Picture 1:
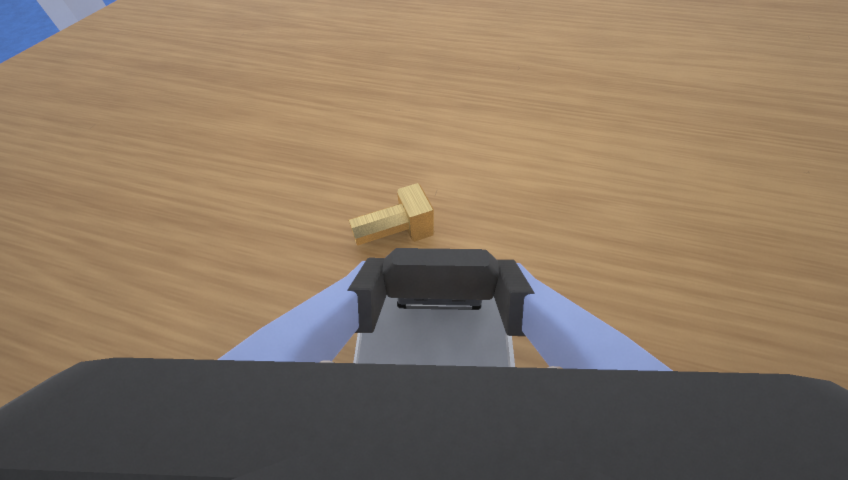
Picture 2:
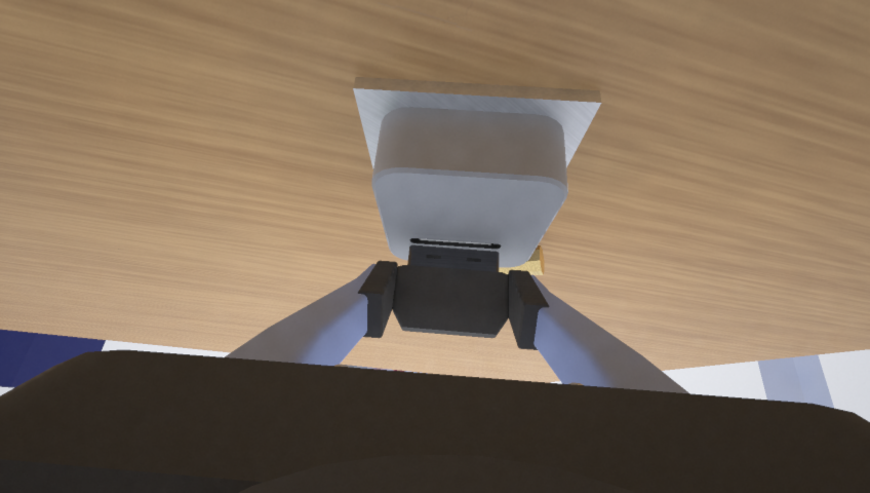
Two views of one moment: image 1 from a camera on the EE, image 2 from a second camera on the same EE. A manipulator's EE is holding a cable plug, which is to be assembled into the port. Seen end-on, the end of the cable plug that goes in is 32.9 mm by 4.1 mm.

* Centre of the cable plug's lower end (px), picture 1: (439, 300)
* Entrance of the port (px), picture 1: (438, 303)
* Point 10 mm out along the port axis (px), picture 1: (439, 291)
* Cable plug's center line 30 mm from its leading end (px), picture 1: (440, 257)
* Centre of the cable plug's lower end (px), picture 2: (454, 250)
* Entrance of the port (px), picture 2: (455, 243)
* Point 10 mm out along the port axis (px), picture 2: (453, 269)
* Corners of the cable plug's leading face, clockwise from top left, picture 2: (409, 244), (499, 251), (498, 255), (410, 248)
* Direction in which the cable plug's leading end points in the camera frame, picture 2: [0.08, -0.91, 0.40]
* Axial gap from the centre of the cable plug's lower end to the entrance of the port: 2.5 mm
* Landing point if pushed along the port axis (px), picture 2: (454, 243)
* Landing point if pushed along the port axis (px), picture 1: (439, 303)
